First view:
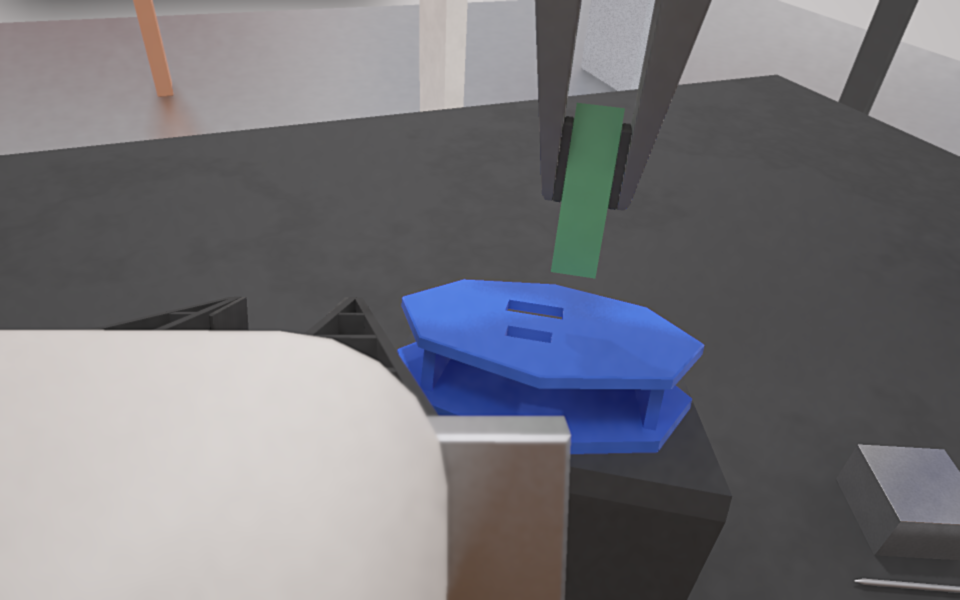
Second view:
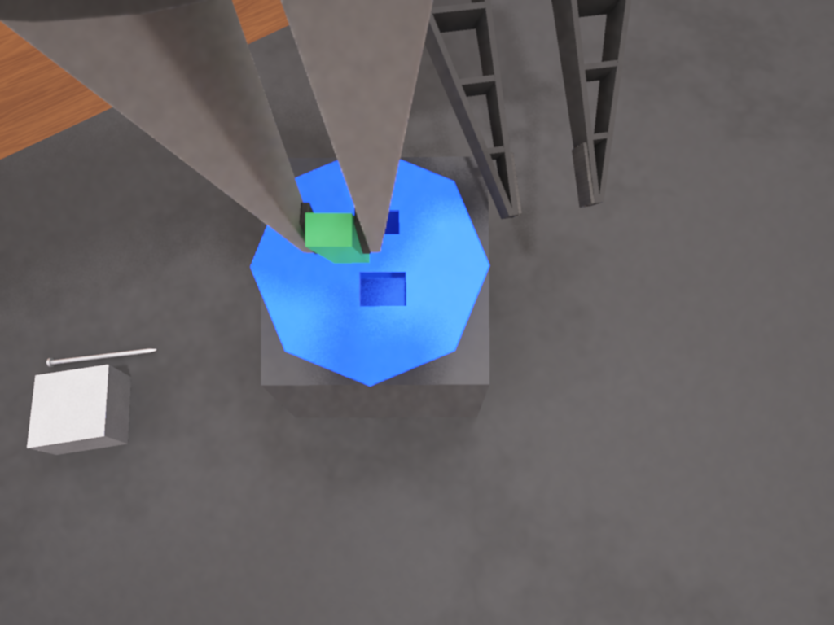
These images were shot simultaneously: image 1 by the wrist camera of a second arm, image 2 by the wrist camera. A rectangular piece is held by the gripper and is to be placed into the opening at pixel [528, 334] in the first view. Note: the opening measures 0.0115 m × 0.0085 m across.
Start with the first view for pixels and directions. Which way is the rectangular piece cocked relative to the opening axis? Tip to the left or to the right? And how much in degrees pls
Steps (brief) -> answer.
Tip at (573, 271)
30 mm back along its center line: (592, 154)
If it were straight, that would be at (592, 154)
The difference has a component of 0.0 px to the right
At about 4.1 px/mm, that's 0.0 / 4.1 = 0.0 mm
Its back end leans asin(0.0 / 30) = 0° that way
=> 0 degrees
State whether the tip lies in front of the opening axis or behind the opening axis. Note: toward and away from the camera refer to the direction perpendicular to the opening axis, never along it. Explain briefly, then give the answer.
Tip at (573, 271), opening at (528, 334)
Gap along the axis ≈ 14.9 mm
Pushed straight in, it lands at (564, 325)
Its miss has a component of 13.6 px away from the viewer
Scale that way ≈ 1.18 px/mm
Offset = 13.6 / 1.18 = 11.5 mm
=> Behind
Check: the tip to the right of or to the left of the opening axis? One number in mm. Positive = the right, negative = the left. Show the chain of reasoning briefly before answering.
Tip at (573, 271), opening at (528, 334)
Gap along the axis ≈ 14.9 mm
Pushed straight in, it lands at (564, 325)
Its miss has a component of 33.6 px to the right
Scale that way ≈ 3.9 px/mm
Offset = 33.6 / 3.9 = 8.6 mm
=> 8.6
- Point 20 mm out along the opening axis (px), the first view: (540, 256)
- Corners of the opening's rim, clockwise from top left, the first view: (507, 325), (552, 332), (551, 343), (504, 335)
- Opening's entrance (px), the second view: (382, 222)
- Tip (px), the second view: (351, 250)
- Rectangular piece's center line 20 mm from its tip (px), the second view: (342, 241)
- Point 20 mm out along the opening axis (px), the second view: (377, 211)
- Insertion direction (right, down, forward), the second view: [0.01, 0.02, 1.00]
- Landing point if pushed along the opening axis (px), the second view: (357, 255)
